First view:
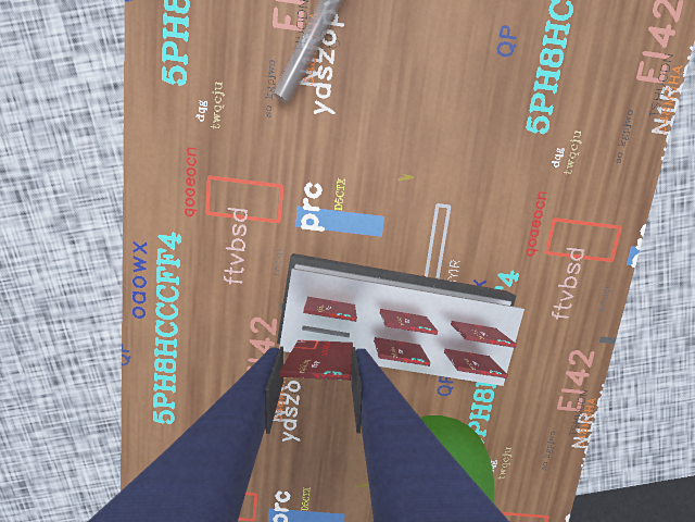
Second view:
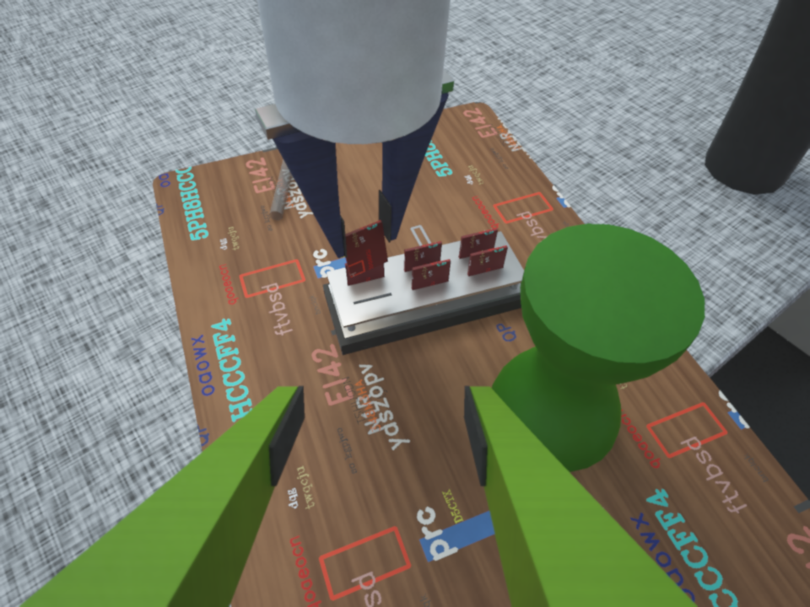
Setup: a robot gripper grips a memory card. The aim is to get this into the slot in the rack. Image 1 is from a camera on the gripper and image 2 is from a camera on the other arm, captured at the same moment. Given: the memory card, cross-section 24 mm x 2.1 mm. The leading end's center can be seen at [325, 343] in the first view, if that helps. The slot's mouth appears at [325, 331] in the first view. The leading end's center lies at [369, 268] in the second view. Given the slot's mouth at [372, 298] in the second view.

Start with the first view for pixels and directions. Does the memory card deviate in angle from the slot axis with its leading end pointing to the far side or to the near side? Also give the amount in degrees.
far side, 3.6°
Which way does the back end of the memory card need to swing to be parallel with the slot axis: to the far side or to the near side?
far side
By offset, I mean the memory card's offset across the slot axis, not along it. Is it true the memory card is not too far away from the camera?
Yes
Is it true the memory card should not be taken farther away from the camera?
No
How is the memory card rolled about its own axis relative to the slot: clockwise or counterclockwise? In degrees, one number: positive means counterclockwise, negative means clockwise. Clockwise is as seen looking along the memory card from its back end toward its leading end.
8.5
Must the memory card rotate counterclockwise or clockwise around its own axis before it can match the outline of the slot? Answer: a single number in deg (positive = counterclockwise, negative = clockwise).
-8.5
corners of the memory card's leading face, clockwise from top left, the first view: [298, 339], [353, 342], [352, 346], [297, 344]
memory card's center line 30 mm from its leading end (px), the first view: [315, 373]
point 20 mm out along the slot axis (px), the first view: [324, 348]
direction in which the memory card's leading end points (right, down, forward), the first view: [0.04, -0.09, 0.99]
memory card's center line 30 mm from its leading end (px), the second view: [361, 231]
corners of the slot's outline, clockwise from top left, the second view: [352, 301], [391, 292], [392, 295], [353, 305]
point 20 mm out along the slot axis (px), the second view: [371, 277]
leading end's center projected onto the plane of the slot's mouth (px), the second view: [370, 293]
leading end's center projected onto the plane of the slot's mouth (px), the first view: [327, 323]
